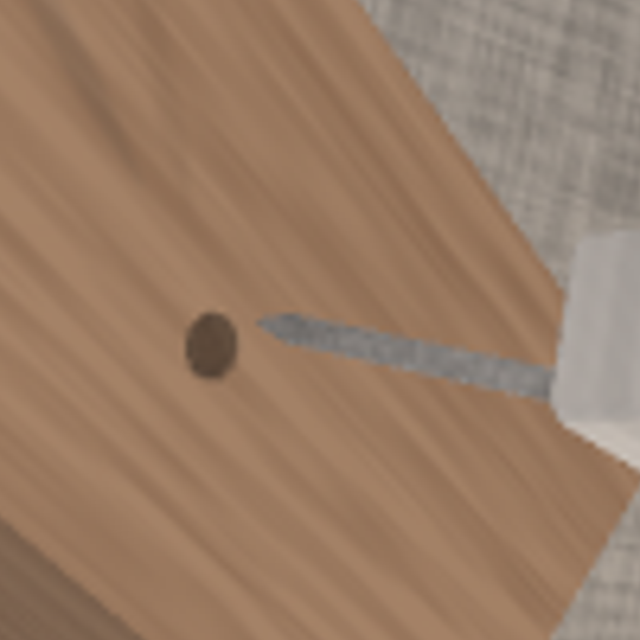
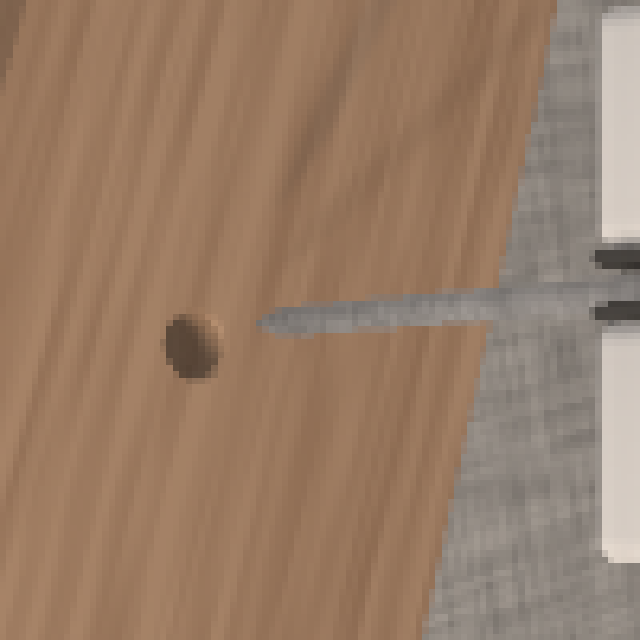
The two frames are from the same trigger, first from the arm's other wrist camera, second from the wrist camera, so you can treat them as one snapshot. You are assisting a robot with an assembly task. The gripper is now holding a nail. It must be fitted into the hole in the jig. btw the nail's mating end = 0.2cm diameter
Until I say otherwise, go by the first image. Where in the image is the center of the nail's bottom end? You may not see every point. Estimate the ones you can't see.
[257, 321]
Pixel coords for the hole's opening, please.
[214, 345]
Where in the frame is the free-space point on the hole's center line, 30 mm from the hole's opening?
[542, 418]
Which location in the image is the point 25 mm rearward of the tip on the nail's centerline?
[541, 383]
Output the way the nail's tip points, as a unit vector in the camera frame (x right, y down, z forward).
[-0.80, -0.22, 0.56]
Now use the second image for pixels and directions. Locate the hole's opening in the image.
[195, 345]
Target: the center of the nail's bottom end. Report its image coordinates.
[256, 324]
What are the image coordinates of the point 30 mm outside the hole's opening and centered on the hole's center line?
[478, 312]
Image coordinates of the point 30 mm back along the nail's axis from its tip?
[554, 299]
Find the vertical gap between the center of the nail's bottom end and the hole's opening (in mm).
5 mm
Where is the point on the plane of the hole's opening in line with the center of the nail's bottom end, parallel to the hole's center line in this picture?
[218, 328]
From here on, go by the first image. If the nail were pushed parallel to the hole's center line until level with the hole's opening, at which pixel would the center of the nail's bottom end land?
[211, 312]
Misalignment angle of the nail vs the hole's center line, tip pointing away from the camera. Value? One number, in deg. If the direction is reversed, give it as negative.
-1.3
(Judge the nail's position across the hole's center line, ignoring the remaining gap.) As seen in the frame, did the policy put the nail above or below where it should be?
Above
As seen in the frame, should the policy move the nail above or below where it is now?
Below
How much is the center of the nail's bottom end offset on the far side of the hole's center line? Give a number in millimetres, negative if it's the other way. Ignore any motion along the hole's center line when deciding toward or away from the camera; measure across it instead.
-1
